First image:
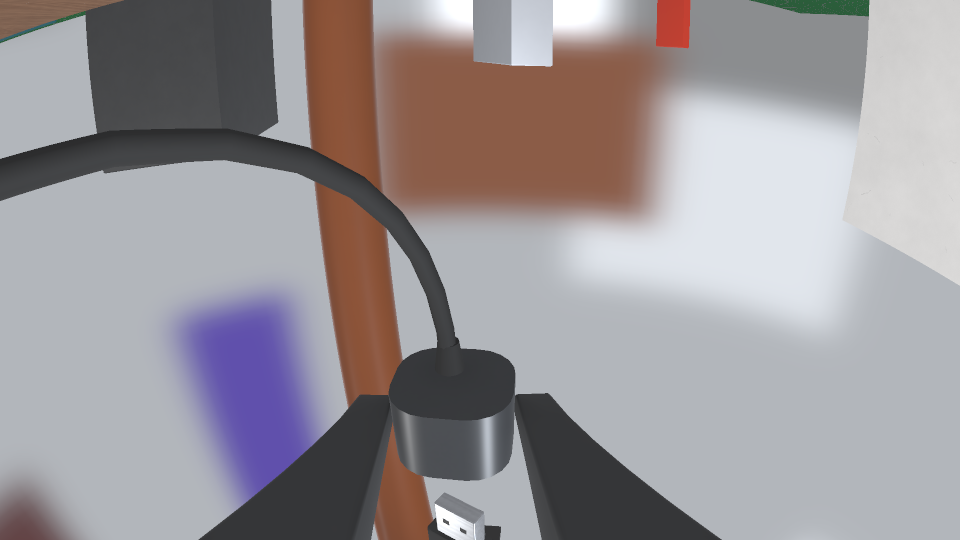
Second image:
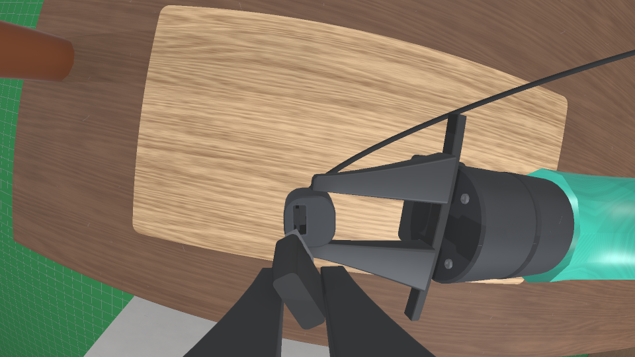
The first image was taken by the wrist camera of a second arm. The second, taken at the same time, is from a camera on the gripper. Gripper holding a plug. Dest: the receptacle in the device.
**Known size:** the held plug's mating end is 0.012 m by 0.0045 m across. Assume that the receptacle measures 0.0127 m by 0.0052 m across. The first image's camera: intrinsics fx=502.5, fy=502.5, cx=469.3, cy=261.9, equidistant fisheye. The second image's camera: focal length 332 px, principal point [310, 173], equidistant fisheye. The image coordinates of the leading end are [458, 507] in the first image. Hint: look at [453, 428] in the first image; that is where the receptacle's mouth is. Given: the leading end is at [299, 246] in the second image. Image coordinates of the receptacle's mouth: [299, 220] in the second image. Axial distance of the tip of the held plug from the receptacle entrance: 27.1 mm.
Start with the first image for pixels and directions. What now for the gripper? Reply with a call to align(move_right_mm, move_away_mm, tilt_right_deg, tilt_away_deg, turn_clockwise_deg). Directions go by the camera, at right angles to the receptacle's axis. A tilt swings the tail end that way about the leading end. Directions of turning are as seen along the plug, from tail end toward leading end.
align(-0.1, -0.2, 0, 0, 27)
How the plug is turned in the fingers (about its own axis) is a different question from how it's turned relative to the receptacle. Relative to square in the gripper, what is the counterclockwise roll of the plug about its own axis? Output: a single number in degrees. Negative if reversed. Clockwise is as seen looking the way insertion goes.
27
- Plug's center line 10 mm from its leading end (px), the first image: [460, 530]
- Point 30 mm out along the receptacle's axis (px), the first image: [459, 514]
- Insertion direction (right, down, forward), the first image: [-0.03, -0.91, -0.40]
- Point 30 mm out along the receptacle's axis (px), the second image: [300, 249]
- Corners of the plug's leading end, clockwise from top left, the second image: [284, 234], [296, 228], [313, 257], [301, 263]
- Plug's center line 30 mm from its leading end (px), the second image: [299, 292]
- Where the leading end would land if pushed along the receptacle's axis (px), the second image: [299, 220]
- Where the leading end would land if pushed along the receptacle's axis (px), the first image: [453, 427]
